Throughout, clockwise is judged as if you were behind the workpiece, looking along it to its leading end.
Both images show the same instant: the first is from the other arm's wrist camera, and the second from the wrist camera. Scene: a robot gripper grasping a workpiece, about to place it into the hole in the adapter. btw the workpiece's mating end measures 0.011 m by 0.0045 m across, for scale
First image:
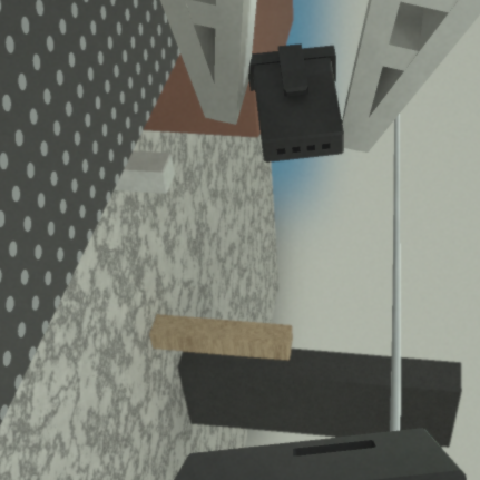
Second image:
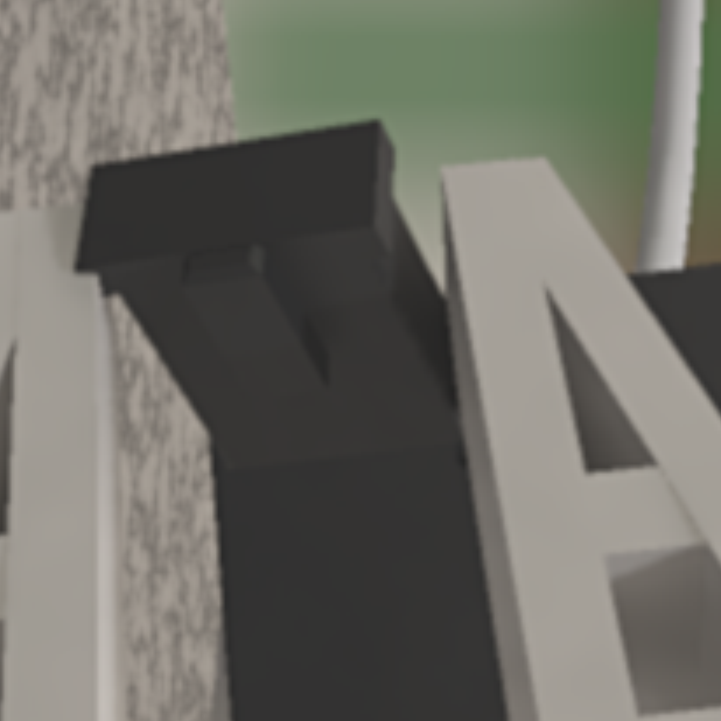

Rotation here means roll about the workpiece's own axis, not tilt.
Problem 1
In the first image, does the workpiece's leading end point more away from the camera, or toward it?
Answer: toward

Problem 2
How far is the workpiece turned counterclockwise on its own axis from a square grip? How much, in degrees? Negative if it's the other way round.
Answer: -9

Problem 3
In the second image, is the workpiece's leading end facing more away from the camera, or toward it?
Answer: away

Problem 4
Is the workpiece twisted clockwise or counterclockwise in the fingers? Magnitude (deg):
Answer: clockwise, 9°
